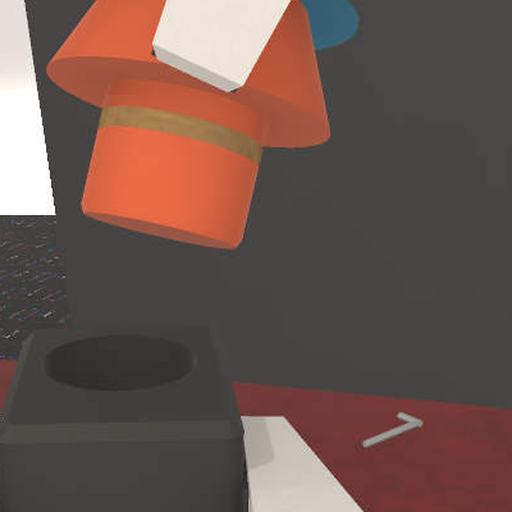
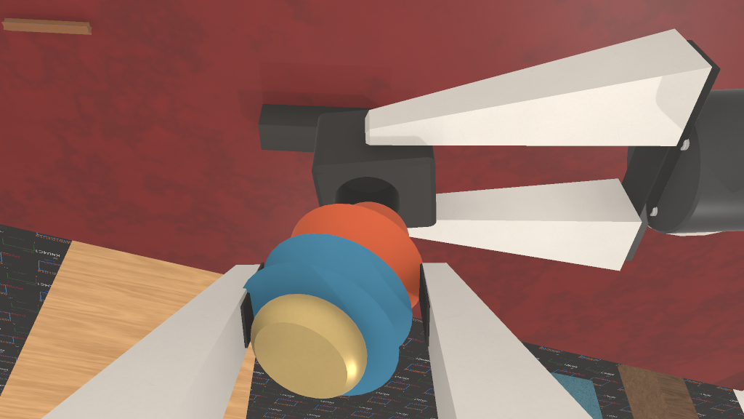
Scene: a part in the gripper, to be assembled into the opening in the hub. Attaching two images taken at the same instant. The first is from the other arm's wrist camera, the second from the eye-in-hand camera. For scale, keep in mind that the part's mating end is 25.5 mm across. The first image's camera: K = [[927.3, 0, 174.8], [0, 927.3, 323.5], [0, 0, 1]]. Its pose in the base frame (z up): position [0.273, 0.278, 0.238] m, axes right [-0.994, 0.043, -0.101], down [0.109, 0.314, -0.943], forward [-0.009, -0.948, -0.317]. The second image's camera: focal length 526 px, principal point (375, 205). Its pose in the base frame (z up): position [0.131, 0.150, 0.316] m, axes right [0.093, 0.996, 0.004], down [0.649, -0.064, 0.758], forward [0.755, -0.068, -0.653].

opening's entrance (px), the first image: (119, 360)
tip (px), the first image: (159, 231)
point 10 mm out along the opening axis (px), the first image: (118, 303)
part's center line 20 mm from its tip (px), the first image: (188, 105)
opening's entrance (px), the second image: (367, 202)
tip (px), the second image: (374, 232)
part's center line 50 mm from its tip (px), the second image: (316, 333)
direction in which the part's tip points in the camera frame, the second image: [0.31, -0.49, 0.82]
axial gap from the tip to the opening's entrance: 22.7 mm
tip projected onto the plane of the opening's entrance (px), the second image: (374, 188)
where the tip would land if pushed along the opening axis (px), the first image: (160, 367)
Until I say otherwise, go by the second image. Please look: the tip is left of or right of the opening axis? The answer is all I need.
right
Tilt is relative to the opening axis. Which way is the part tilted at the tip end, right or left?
Right
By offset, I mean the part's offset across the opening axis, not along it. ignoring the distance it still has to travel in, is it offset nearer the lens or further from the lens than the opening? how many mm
nearer the lens, 7.1 mm
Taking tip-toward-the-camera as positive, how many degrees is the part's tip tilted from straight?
-12.6 degrees
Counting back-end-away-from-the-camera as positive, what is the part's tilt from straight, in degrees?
-12.6 degrees
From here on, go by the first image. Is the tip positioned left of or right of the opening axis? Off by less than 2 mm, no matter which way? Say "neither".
right
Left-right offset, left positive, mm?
-6.8 mm
